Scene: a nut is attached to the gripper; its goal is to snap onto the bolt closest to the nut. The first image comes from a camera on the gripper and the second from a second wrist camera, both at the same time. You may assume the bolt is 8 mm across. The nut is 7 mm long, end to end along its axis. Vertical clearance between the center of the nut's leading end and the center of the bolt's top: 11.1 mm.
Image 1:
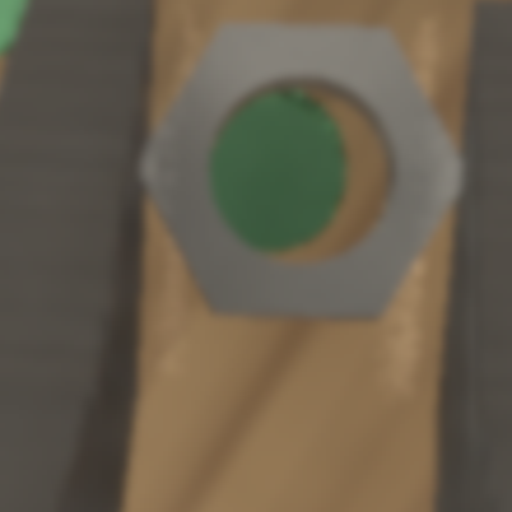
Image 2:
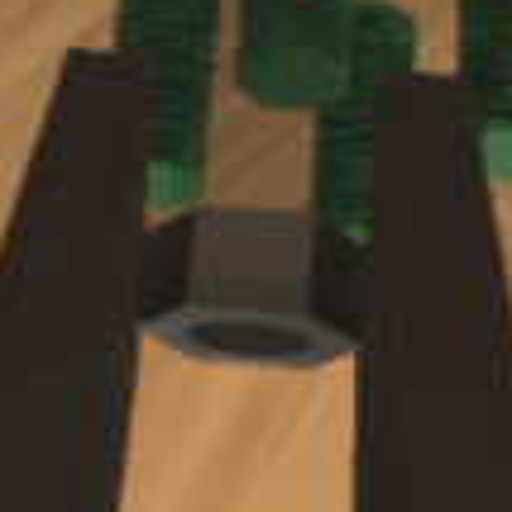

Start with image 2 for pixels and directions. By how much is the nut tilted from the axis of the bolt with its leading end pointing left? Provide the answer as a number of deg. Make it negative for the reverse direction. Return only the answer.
-1
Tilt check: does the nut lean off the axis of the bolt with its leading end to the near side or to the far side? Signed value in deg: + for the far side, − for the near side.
-7
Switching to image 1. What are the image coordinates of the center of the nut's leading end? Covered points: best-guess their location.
(297, 179)
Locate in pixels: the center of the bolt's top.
(268, 175)
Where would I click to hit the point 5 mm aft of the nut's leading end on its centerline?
(300, 171)
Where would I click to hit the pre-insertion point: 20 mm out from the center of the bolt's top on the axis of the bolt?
(262, 200)
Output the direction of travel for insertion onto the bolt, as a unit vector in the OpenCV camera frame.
[0.02, 0.05, 1.00]
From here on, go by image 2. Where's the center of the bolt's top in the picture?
(291, 85)
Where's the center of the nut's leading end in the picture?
(258, 238)
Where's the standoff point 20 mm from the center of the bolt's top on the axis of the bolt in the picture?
(273, 364)
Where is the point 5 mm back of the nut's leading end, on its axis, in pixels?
(251, 312)
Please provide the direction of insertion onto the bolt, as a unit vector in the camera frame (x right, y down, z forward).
[0.07, -0.85, 0.52]
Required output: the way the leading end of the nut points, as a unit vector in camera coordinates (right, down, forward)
[0.10, -0.91, 0.41]
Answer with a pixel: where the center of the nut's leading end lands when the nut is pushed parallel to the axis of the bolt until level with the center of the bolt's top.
(269, 87)
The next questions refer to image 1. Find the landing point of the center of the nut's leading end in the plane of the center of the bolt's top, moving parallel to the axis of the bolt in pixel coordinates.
(298, 166)
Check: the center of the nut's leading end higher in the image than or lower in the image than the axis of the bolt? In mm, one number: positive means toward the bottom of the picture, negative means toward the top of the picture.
-0.4
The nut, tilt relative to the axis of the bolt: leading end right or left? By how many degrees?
2° left
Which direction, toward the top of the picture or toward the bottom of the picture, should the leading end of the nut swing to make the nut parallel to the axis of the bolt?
up
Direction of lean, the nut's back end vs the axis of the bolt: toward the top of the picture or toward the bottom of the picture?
up
